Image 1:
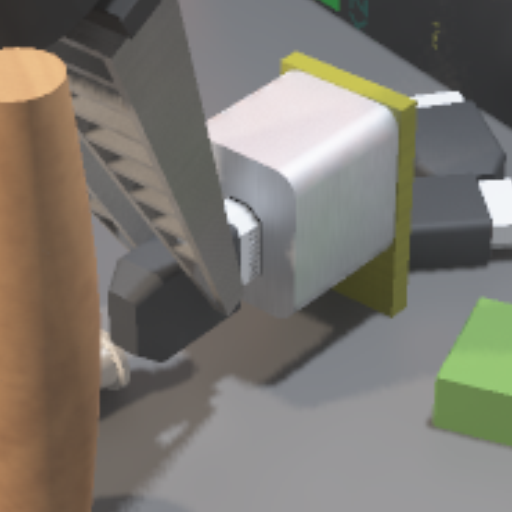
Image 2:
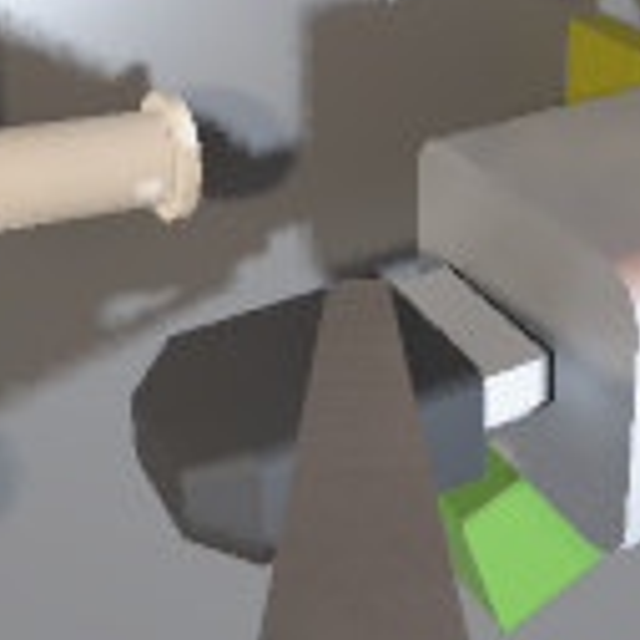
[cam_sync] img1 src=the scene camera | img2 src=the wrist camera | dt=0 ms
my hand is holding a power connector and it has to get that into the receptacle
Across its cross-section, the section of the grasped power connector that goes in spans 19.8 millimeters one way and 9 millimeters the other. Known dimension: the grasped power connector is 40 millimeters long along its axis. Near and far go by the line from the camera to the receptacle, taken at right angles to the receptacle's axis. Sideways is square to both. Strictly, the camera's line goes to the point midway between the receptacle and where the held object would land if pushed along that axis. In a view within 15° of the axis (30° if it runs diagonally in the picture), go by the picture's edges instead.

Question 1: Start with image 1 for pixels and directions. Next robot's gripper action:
It's lined up and straight, so guide it straight in.
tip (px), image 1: (244, 241)
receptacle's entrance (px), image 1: (245, 240)
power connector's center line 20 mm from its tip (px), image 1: (185, 281)
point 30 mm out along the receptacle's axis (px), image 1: (154, 300)
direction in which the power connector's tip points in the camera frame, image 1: [0.73, -0.45, 0.51]
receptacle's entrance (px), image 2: (497, 342)
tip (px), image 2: (496, 342)
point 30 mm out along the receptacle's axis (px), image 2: (253, 429)
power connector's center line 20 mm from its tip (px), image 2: (338, 400)
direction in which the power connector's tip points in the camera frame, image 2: [0.88, -0.18, 0.44]
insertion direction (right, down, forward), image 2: [0.88, -0.18, 0.44]
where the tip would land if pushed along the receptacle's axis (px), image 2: (497, 342)
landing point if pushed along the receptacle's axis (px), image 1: (245, 240)
